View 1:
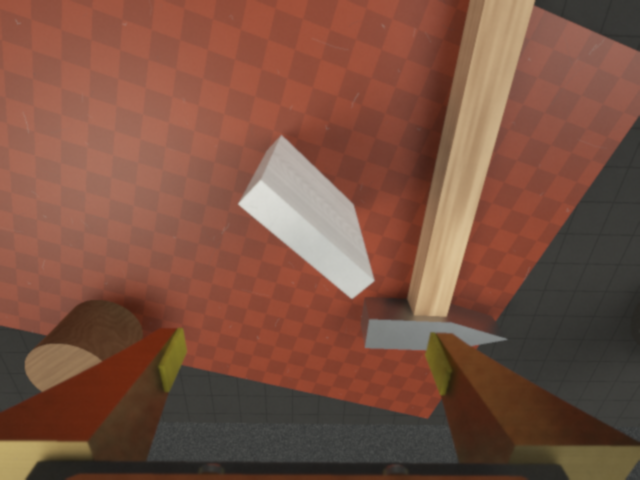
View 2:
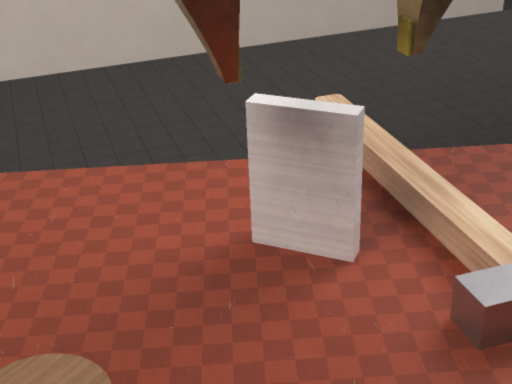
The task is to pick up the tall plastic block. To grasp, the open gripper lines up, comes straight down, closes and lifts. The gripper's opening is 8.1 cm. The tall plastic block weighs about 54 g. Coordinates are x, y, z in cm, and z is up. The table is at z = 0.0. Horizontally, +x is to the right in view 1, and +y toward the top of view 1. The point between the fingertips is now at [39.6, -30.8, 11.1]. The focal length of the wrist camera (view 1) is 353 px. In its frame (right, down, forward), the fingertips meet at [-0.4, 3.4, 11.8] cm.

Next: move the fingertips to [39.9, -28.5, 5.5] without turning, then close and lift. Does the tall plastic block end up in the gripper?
Yes.

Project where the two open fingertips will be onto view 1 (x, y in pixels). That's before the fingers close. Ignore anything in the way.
[223, 211] and [405, 216]

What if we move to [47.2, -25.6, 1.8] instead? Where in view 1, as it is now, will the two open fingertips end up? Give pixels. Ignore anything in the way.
[380, 129] and [538, 134]

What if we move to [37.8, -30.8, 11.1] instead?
[129, 339] and [372, 343]
